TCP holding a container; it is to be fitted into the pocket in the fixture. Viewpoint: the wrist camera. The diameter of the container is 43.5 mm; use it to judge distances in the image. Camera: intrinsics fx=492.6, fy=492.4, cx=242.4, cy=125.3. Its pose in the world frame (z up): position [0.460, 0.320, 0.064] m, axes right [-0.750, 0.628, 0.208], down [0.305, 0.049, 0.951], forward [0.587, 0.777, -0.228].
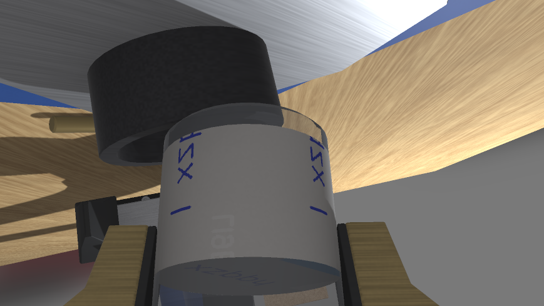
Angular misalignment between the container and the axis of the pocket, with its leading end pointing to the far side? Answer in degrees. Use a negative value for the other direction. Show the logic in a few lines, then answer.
If it were straight, the container would be seen about 79° from end-on
It's seen about 63° from end-on
Its back end leans 79 - 63 = 16° to the near side, so its leading end points to the far side
Answer: 16
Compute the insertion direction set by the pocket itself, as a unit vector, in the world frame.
[0.00, 0.00, -1.00]
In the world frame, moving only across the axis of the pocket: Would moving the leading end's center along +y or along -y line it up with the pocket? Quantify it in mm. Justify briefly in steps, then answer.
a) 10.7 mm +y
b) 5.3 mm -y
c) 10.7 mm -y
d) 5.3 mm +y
Move right ≈ -14.7 mm, along [-0.76, 0.65, 0.00]
Move to the far side ≈ 19.6 mm, along [0.65, 0.76, 0.00]
y: -14.7 × 0.65 + 19.6 × 0.76 = 5.3 mm
Answer: d
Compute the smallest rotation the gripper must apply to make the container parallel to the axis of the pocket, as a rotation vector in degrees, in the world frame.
[-19, 1, 0]
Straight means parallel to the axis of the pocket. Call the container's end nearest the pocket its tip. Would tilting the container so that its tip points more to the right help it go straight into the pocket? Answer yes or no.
no
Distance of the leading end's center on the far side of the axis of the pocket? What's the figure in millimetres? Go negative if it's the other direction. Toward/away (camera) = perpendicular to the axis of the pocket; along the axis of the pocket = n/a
-19.6
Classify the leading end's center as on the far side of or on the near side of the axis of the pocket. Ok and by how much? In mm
near side, 19.6 mm
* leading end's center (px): [245, 140]
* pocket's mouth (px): [194, 142]
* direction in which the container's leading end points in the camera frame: [-0.01, -0.88, 0.48]
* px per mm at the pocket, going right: 3.2
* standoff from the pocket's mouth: 6.5 mm
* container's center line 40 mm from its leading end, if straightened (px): [278, 291]
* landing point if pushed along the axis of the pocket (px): [240, 117]
